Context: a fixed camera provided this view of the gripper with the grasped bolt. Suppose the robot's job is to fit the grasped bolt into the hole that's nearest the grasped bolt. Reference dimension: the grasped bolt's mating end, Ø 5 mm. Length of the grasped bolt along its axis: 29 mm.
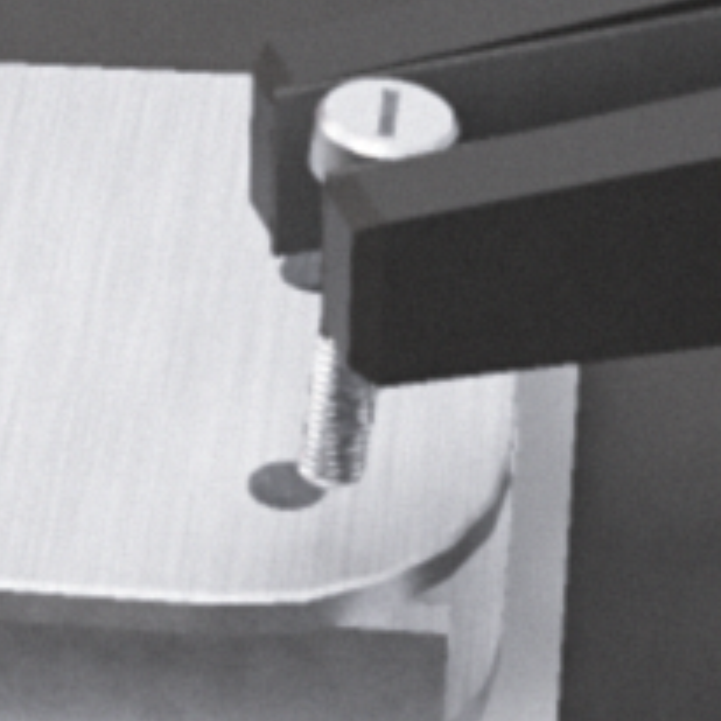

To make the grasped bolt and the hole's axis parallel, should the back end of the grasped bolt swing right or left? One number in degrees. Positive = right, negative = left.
-6

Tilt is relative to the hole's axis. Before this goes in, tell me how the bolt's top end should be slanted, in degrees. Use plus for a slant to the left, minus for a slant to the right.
+6°

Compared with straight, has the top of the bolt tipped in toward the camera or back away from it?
It has tipped 2 degrees back away from the camera.

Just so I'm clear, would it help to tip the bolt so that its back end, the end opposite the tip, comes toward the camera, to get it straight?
Yes

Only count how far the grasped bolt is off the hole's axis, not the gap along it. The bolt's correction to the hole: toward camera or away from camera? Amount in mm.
Away from camera, 2 mm.

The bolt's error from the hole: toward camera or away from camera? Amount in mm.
Toward camera, 2 mm.
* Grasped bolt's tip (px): (330,468)
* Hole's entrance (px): (287,485)
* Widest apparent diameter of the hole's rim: 83 px
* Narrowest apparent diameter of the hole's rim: 51 px
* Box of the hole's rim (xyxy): [246, 460, 329, 510]
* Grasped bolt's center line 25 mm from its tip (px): (379,169)
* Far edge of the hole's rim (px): (288,460)
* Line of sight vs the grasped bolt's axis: 55 degrees
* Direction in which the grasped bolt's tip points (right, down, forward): [-0.05, 0.80, 0.60]

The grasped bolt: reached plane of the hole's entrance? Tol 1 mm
No
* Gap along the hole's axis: 3 mm
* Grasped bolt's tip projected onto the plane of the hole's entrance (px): (329,506)
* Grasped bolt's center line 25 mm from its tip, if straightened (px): (339,176)
